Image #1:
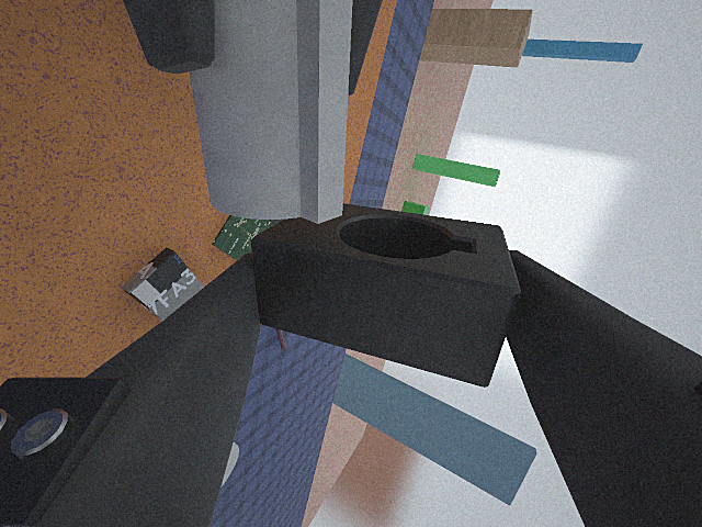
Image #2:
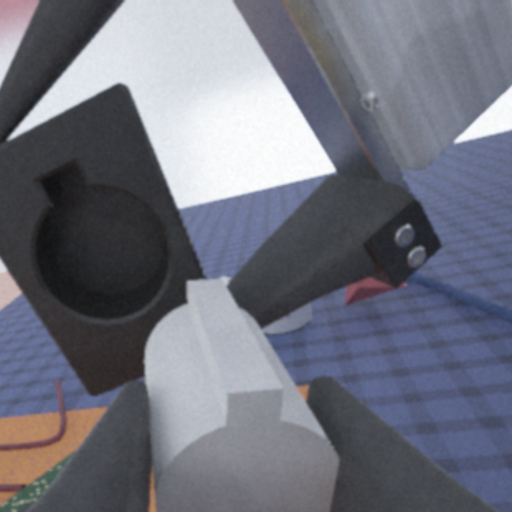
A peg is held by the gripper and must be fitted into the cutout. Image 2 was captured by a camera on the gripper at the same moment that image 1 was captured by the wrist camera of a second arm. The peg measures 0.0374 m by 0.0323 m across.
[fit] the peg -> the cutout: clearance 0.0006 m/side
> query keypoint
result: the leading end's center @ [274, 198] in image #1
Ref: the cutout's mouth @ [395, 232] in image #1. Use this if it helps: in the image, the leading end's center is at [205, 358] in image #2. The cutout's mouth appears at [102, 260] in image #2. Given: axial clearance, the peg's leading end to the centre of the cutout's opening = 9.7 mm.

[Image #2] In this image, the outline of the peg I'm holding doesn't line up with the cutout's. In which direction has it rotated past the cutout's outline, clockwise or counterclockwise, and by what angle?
Clockwise, 20.8°.
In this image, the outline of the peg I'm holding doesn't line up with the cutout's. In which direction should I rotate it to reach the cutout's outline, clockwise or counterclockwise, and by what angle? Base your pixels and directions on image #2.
Counterclockwise, 20.8°.
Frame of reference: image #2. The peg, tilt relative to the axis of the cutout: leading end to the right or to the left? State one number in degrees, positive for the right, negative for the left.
-1.4
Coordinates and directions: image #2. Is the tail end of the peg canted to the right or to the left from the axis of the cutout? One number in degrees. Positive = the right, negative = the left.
1.4
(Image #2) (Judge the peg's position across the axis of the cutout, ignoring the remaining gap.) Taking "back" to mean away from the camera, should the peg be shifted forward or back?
forward
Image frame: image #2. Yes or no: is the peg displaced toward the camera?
No
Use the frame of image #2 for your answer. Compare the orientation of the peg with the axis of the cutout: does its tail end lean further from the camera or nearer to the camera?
Nearer
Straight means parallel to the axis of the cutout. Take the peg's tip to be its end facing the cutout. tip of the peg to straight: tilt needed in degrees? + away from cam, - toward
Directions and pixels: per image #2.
-2.0°
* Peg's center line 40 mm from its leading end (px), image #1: [262, 14]
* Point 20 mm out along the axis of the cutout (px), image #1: [403, 163]
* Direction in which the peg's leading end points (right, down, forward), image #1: [-0.05, 0.88, 0.48]
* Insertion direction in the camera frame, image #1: [-0.04, 0.90, 0.44]
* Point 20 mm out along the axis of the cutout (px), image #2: [97, 289]
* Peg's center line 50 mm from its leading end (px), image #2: [247, 489]
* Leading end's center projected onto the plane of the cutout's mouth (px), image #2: [201, 341]
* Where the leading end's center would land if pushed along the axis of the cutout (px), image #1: [276, 231]
